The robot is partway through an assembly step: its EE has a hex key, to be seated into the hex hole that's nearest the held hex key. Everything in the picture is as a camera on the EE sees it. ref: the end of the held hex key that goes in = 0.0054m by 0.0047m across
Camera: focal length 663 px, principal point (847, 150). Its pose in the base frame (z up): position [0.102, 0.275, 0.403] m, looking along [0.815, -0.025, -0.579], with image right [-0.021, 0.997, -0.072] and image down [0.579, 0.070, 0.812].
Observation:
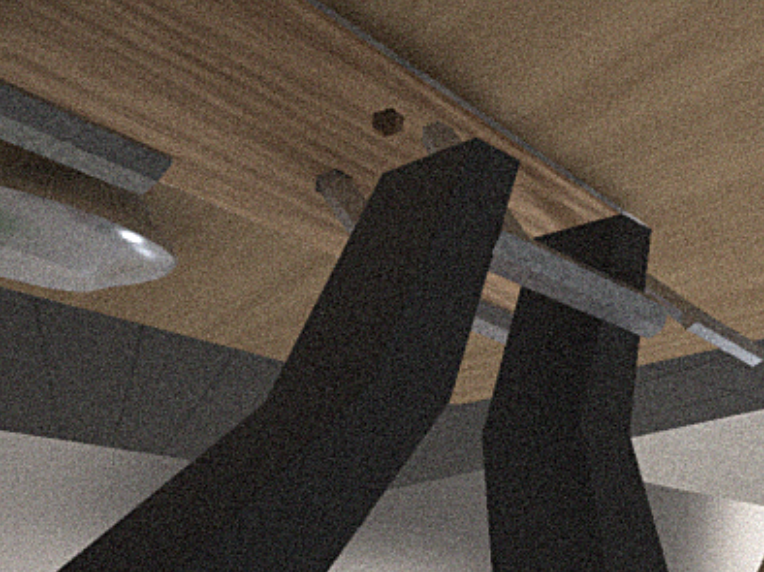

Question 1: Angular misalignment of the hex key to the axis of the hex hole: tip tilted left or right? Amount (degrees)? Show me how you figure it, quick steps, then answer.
Tip at (437, 133)
50 mm back along its center line: (487, 218)
If it were straight, that would be at (548, 213)
The difference has a component of 60.0 px left
At about 7.98 px/mm, that's 60.0 / 7.98 = 7.5 mm
Its tail end leans asin(7.5 / 50) = 9° that way, so its tip points right
=> 9 degrees right
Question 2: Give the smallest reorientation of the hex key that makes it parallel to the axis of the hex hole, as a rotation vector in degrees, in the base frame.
[-6, 1, -6]
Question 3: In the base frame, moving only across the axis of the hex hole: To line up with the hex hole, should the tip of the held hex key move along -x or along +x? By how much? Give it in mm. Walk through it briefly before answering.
Move right ≈ -2.5 mm, along [0.39, 0.66, -0.64]
Move toward the bottom of the picture ≈ 2.8 mm, along [0.82, 0.06, 0.57]
x: -2.5 × 0.39 + 2.8 × 0.82 = 1.3 mm
=> 1.3 mm +x
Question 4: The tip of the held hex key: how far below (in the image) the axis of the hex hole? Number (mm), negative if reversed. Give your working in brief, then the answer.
Tip at (437, 133), hex hole at (388, 122)
Gap along the axis ≈ 25.9 mm
Pushed straight in, it lands at (399, 107)
Its miss has a component of 12.8 px toward the top of the picture
Scale that way ≈ 4.63 px/mm
Offset = 12.8 / 4.63 = 2.8 mm
=> -2.8
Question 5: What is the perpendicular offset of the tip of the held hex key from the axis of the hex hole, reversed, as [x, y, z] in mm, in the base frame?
[1.3, -1.5, 3.2]
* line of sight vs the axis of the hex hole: 17 degrees
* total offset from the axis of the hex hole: 3.7 mm
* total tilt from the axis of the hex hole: 9 degrees
